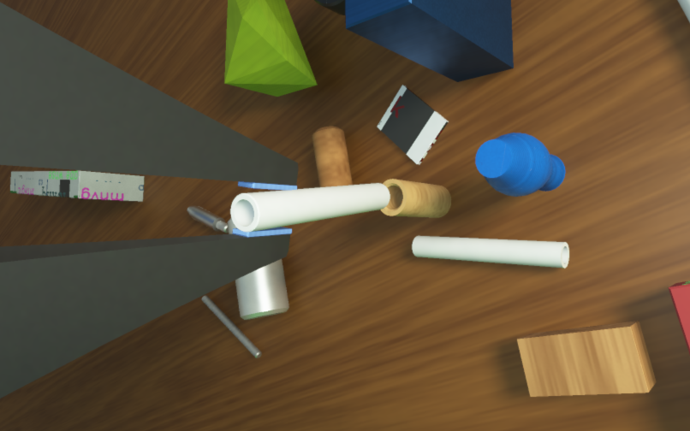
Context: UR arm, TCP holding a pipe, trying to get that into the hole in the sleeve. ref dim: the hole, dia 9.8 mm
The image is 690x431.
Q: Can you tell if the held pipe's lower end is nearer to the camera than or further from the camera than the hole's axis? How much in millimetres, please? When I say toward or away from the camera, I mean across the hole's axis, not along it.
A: Nearer, 8 mm
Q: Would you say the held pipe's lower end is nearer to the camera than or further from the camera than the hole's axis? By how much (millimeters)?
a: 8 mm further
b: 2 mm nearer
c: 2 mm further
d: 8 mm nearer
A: d
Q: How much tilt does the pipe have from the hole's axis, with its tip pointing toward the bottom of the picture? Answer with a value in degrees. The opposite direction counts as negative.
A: -6.0
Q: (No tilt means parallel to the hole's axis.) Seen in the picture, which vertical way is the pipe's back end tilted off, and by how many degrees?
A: Down, 6.0°
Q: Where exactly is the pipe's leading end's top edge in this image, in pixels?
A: [378, 183]
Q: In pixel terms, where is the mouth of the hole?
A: [391, 197]
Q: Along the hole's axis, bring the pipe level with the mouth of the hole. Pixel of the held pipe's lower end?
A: [407, 198]
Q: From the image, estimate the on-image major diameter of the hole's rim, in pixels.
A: 24 px
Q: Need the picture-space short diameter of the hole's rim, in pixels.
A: 19 px
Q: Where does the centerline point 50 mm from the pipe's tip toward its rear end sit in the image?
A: [286, 207]
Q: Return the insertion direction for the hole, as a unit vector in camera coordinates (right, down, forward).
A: [0.62, 0.04, 0.78]
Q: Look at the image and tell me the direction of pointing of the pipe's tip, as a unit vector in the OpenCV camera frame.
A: [0.49, -0.08, 0.87]
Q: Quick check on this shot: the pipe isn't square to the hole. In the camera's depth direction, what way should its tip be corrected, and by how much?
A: Toward the camera, 9.6°
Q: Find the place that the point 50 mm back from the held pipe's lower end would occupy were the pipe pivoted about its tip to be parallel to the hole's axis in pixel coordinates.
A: [265, 186]
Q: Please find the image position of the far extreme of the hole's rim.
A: [382, 196]
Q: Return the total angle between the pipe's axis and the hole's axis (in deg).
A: 11.3°
